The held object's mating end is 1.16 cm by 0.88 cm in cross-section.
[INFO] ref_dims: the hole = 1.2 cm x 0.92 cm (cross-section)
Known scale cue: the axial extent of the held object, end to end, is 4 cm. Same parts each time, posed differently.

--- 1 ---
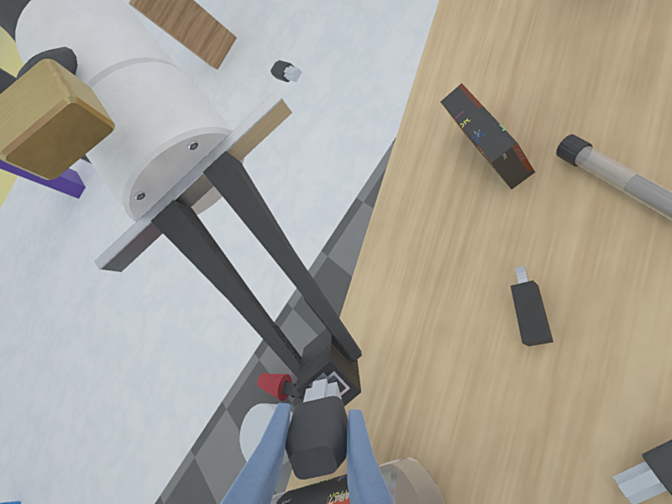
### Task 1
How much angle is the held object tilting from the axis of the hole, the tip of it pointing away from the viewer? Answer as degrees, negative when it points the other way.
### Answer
-2
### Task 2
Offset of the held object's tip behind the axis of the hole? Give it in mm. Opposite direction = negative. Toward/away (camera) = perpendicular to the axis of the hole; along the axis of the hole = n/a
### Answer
-1
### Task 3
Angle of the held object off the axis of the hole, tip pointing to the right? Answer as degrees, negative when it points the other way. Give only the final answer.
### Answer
2

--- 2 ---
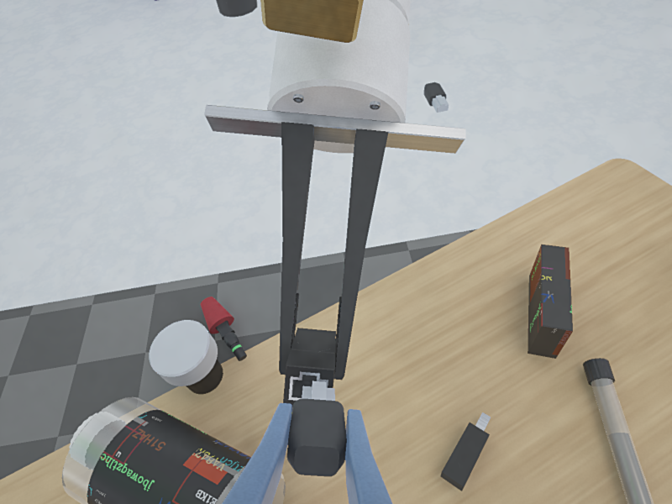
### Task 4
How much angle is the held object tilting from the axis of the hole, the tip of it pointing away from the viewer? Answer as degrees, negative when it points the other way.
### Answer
0
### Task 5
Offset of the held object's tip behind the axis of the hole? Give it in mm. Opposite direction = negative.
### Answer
2
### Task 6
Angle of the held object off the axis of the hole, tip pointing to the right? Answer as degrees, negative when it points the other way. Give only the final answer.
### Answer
-2

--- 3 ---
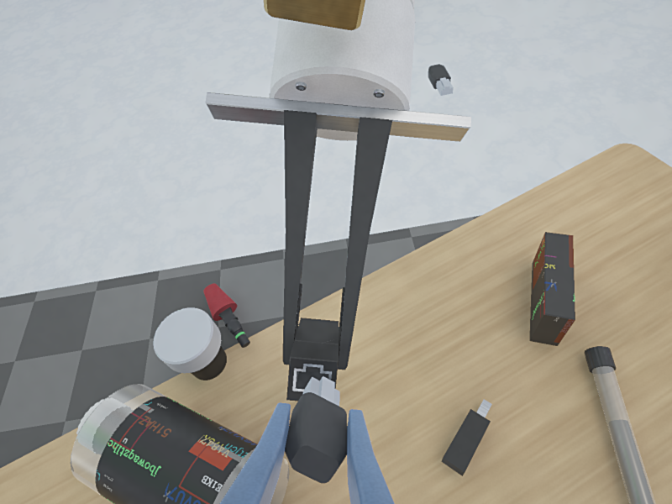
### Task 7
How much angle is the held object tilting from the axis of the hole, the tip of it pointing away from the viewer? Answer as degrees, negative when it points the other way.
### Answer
-2
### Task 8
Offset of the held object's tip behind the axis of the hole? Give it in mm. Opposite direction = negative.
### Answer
2
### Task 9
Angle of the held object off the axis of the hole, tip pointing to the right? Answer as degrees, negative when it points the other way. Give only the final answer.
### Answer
0

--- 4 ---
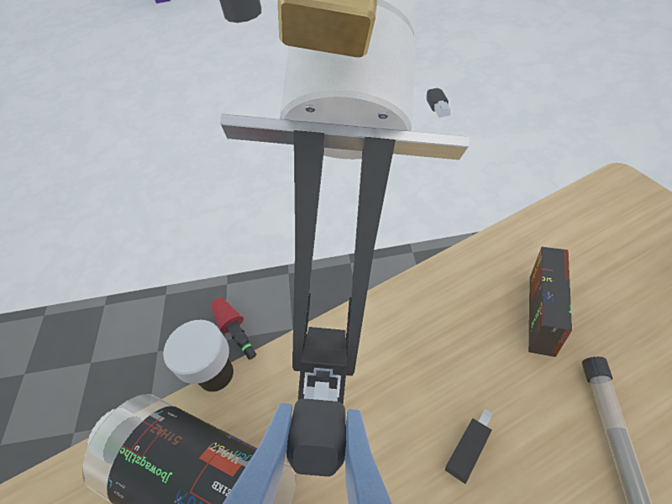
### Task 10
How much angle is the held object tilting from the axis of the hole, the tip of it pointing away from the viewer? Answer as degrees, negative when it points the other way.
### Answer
0
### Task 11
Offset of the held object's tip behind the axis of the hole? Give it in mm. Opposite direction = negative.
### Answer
0
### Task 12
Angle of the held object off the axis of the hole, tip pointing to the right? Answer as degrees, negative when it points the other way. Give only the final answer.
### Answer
0

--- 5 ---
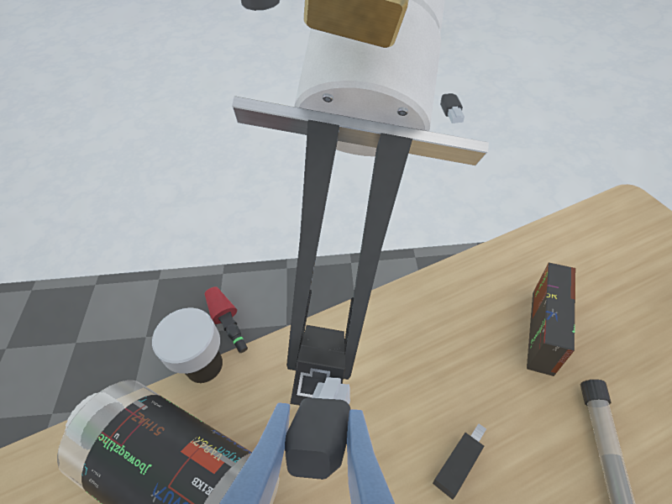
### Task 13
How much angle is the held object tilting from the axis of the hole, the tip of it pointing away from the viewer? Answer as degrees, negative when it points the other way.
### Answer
-6
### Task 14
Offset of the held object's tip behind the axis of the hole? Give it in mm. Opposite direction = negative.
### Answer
0
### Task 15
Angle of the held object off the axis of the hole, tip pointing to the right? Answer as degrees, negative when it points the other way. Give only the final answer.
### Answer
10

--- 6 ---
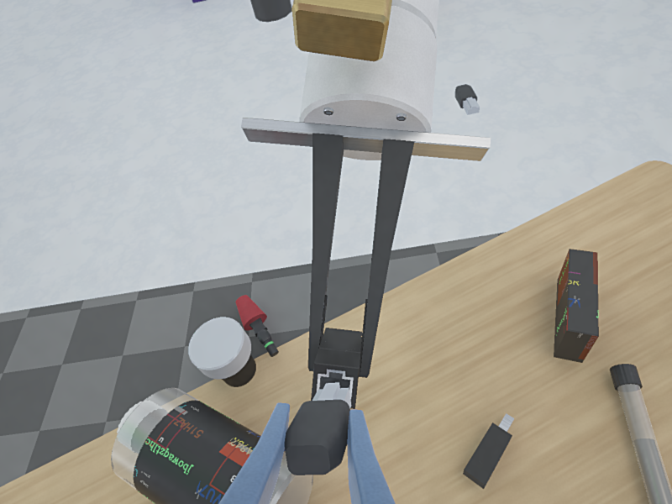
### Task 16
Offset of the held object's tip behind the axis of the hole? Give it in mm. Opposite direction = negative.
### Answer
-2
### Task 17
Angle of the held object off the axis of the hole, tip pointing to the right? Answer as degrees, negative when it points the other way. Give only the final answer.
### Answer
6

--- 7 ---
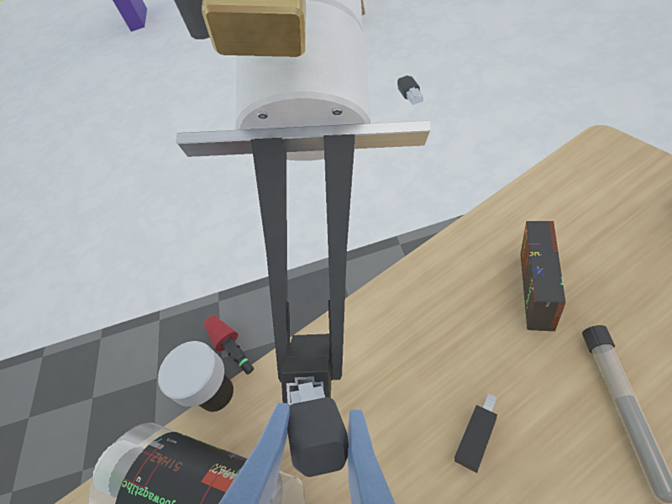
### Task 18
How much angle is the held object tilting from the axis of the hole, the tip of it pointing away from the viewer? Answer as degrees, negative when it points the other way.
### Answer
3
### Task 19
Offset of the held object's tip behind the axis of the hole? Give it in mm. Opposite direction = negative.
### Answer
-2
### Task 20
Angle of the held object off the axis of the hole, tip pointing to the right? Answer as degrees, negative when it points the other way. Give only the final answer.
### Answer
-10

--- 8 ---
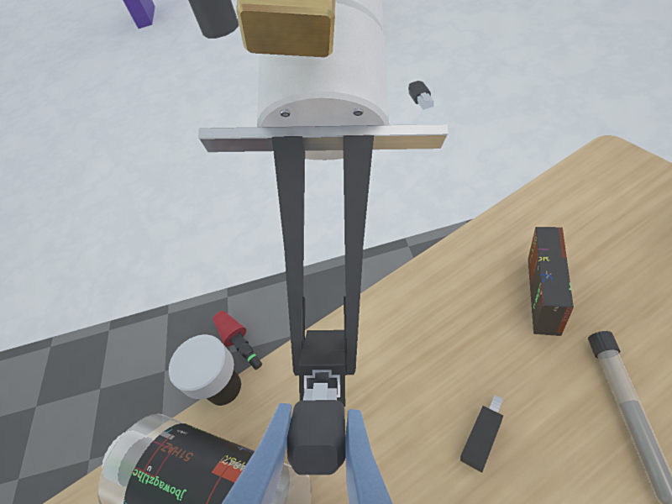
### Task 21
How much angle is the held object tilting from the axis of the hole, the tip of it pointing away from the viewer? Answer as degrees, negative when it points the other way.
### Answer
0
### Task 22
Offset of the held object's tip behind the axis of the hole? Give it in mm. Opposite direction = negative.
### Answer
0
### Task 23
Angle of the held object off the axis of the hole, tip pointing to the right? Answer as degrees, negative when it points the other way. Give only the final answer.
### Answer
0
